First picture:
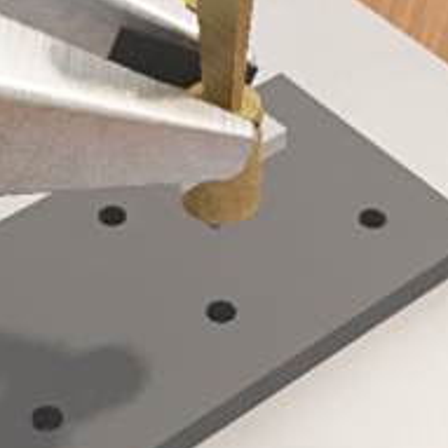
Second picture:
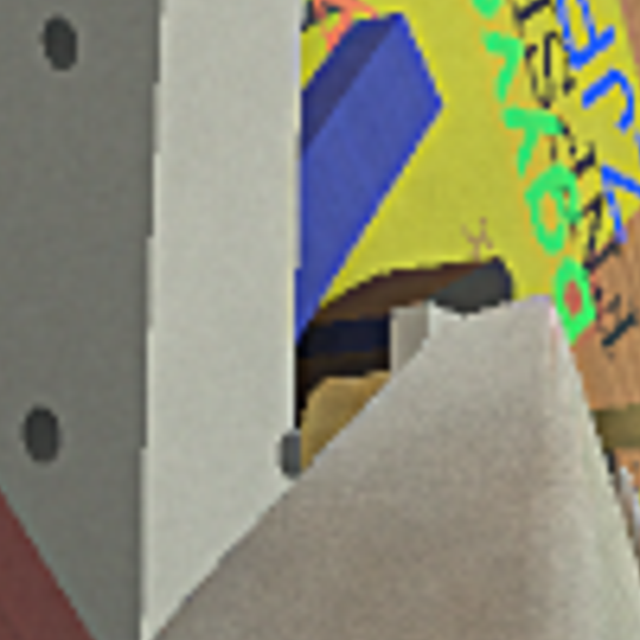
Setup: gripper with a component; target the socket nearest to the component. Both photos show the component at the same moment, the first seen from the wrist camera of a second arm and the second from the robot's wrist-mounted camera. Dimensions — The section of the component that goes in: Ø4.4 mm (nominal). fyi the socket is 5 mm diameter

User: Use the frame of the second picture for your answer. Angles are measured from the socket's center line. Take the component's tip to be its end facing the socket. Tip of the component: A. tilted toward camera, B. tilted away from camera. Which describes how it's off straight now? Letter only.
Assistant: B

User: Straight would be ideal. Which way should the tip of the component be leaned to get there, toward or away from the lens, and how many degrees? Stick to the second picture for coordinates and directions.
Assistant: Toward the lens, 2°

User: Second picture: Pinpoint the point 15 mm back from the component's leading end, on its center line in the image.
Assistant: [456, 443]

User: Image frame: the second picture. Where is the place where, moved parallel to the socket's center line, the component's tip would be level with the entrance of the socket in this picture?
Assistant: [56, 476]

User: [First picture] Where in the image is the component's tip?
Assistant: [220, 220]

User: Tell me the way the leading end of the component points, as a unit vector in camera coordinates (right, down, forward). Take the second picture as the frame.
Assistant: [-0.89, 0.09, 0.45]

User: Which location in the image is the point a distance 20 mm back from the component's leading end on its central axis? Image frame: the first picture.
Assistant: [221, 118]

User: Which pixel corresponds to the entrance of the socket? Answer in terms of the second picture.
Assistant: [42, 434]

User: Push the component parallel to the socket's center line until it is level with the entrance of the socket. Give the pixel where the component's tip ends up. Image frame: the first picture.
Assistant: [213, 328]

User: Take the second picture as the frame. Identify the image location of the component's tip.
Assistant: [293, 456]

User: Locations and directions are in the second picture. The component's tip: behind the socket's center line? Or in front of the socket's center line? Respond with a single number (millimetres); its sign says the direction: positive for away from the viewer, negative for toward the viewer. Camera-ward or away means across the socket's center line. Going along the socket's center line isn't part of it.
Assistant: 1

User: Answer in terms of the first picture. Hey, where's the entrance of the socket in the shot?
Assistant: [221, 311]

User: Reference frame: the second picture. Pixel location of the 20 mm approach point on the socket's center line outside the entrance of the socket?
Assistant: [236, 416]

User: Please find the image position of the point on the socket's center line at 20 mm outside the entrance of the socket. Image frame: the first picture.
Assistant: [226, 223]

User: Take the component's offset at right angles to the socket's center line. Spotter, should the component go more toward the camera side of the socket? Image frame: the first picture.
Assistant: No

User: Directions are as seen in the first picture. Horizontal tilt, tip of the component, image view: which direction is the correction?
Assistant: Left
